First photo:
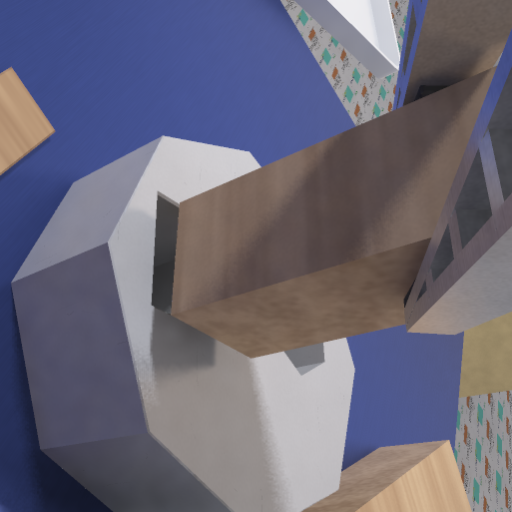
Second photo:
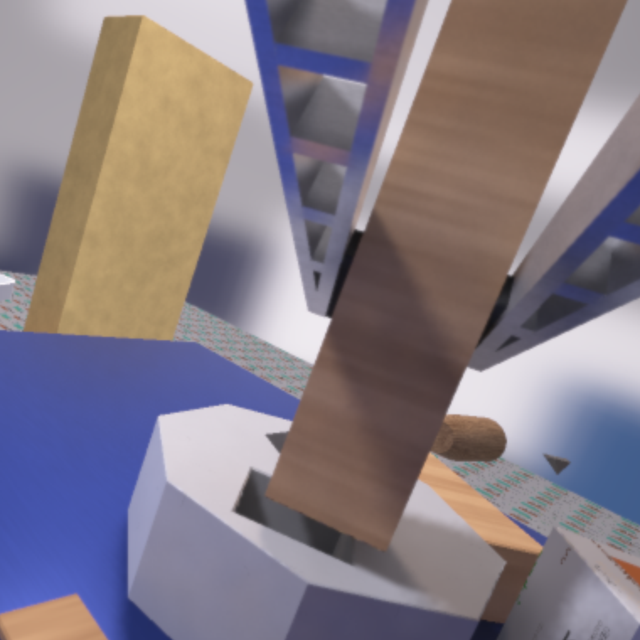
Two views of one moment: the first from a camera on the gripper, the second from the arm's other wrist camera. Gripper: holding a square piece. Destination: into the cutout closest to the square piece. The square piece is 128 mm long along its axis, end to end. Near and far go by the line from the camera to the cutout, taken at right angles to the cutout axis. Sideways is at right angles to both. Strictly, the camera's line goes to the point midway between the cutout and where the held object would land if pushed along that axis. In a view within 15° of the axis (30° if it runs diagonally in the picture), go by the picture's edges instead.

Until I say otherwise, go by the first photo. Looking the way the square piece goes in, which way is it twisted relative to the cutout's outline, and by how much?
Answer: Clockwise, 3°

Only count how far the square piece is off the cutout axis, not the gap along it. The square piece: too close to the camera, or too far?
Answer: Too close

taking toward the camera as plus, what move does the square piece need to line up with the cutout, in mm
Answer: -4.4 mm

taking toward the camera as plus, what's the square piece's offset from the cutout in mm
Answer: +4.4 mm

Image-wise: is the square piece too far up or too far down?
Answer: Too far down

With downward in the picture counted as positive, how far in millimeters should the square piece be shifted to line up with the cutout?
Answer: -4.5 mm

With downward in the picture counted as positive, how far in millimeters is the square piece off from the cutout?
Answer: +4.5 mm
